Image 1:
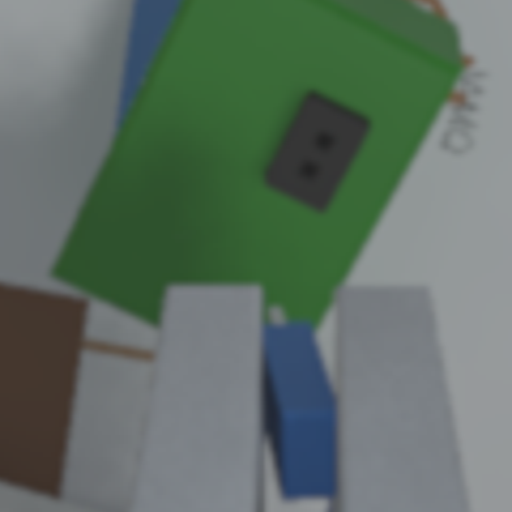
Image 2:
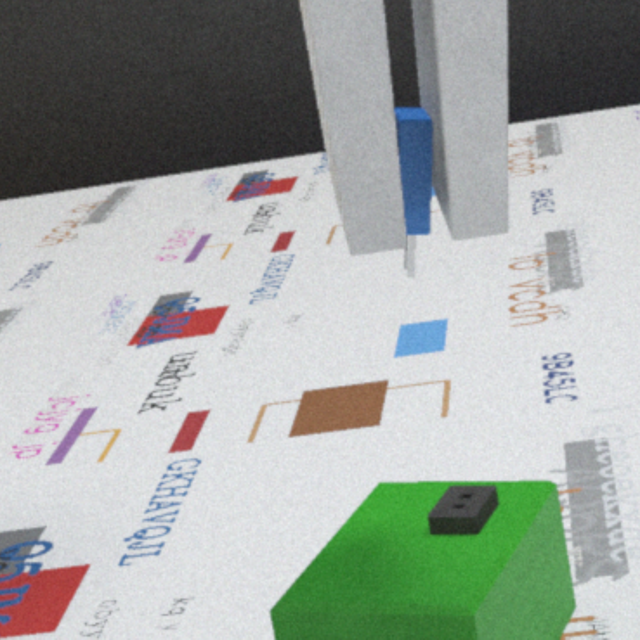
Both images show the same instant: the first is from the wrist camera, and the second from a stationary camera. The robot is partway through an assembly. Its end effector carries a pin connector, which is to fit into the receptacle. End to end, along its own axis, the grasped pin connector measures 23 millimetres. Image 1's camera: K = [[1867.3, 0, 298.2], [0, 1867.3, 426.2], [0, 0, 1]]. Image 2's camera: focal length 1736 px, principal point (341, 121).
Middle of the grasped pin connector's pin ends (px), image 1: (274, 330)
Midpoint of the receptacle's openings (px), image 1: (316, 156)
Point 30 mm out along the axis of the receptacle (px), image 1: (305, 254)
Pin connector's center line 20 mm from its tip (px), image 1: (306, 440)
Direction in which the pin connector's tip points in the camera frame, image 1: [-0.13, -0.48, 0.87]
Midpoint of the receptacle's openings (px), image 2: (462, 500)
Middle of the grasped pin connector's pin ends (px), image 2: (409, 272)
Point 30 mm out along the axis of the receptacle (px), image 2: (428, 304)
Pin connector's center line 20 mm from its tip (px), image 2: (412, 132)
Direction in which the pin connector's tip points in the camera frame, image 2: [-0.01, 0.98, 0.22]
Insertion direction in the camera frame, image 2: [0.17, 0.97, 0.17]
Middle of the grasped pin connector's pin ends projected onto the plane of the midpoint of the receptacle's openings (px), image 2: (450, 516)
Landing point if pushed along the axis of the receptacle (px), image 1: (293, 200)
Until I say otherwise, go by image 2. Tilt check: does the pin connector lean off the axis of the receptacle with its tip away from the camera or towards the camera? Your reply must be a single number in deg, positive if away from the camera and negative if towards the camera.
3
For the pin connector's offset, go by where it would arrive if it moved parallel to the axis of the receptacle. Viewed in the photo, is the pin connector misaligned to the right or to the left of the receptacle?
Left
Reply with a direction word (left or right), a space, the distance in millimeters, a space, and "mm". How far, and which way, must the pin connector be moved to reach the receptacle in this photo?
right 2.0 mm
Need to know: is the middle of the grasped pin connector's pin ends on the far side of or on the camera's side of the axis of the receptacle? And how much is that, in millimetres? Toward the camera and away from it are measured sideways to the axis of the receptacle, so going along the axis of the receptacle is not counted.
Camera's side, 5.1 mm
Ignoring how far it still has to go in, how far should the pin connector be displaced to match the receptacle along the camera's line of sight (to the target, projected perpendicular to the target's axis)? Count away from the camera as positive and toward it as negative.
+5.1 mm
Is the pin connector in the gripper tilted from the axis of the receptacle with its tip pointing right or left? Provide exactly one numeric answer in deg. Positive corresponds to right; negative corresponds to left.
-11
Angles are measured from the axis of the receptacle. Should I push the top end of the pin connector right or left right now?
Left
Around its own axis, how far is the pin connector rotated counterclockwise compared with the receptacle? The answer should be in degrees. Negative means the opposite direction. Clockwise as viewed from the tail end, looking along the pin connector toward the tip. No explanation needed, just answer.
27
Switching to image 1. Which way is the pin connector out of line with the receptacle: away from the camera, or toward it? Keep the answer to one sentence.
It is out of line away from the camera.
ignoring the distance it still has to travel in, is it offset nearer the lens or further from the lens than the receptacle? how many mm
further from the lens, 5.1 mm
